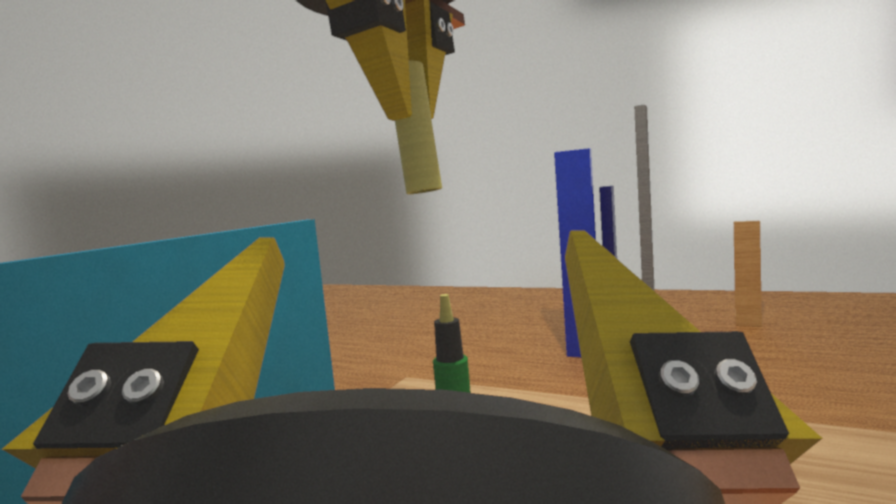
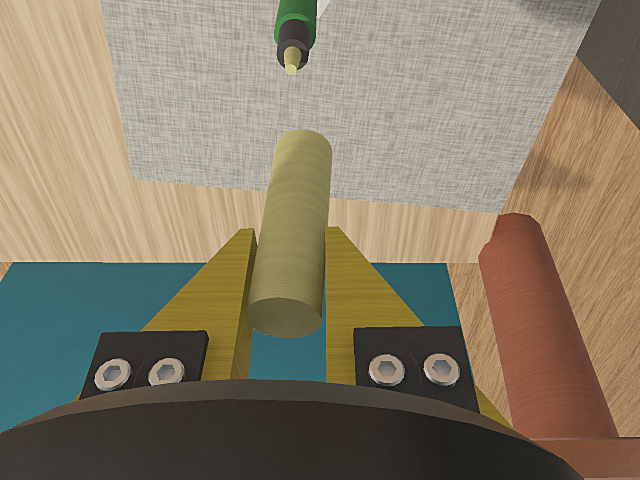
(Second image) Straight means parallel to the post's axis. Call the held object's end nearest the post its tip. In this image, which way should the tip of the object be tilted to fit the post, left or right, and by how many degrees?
Left, 2 degrees
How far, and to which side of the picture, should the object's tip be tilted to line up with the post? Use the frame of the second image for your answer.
2° to the left
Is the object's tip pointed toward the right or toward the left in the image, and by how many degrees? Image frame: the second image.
Toward the right, 2°
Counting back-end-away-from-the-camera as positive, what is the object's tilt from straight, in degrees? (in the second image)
6 degrees
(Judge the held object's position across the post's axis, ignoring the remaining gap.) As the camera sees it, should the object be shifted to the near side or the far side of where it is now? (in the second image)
the near side
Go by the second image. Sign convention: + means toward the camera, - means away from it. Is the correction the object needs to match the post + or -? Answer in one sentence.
The correction is +.
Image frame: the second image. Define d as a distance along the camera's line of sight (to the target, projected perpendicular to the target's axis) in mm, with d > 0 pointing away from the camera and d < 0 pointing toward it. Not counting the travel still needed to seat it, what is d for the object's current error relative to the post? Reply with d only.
1.1
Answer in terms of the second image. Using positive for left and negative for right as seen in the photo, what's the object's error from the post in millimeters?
-5.4 mm
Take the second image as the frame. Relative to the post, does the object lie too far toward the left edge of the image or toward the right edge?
It lies too far toward the right edge.
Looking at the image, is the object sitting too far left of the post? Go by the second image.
No
